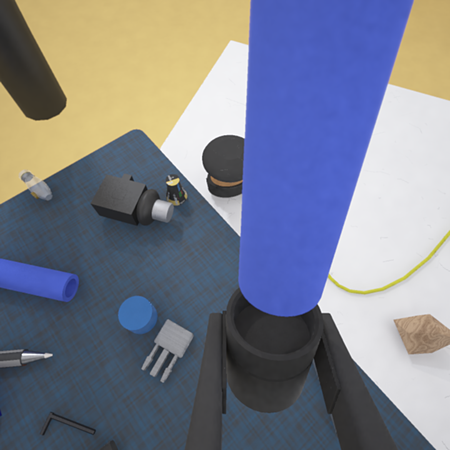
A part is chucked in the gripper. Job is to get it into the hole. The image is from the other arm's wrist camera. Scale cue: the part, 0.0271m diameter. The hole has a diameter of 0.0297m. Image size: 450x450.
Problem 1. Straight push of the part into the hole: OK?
Yes. It's lined up and straight, so slide it straight in.
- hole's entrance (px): [274, 314]
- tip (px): [280, 280]
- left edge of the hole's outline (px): [234, 305]
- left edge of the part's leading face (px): [239, 272]
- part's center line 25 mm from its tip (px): [290, 220]
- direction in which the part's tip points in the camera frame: [0.00, 0.77, 0.64]
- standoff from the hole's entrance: 19 mm
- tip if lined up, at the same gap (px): [279, 279]
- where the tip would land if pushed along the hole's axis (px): [274, 315]
